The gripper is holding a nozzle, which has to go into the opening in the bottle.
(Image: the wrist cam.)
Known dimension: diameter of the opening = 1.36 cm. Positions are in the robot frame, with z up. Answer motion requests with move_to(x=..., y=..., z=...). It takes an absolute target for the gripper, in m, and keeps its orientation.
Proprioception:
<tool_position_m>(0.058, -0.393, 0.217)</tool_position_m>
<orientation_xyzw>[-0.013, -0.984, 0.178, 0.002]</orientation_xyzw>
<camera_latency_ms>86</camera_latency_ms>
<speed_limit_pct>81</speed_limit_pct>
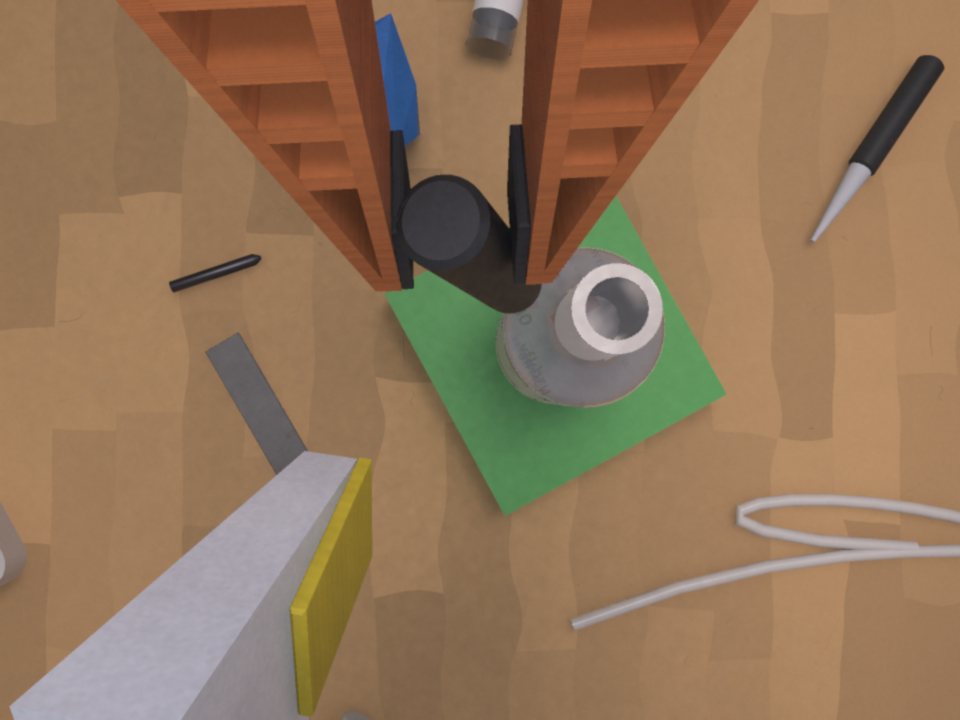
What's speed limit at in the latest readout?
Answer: 81%
